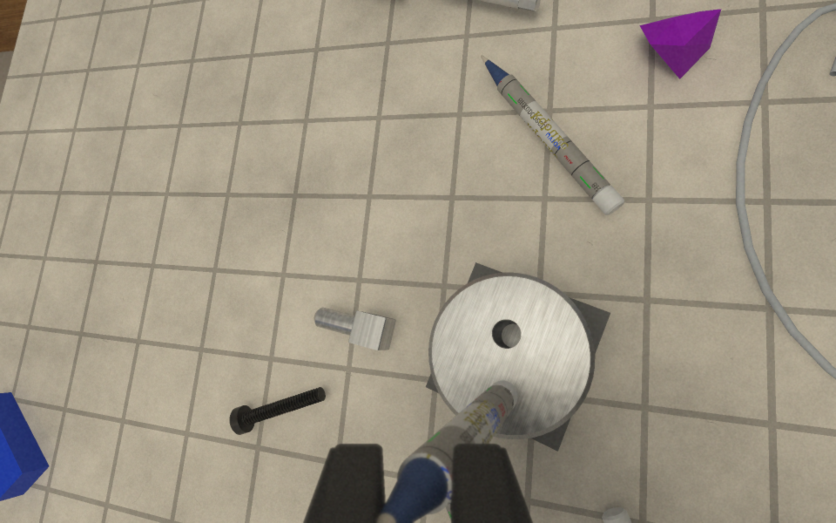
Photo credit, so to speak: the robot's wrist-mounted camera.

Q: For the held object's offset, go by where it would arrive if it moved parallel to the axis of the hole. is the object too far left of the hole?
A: yes
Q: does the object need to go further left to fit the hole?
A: no
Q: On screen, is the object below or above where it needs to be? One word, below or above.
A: below
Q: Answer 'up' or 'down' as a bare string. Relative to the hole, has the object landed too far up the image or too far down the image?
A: down
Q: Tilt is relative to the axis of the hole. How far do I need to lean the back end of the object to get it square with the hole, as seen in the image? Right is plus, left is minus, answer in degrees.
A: 5°
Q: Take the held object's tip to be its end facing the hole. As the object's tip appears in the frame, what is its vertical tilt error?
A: Tip tilted up
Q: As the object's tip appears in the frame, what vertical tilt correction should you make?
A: Tip tilted down
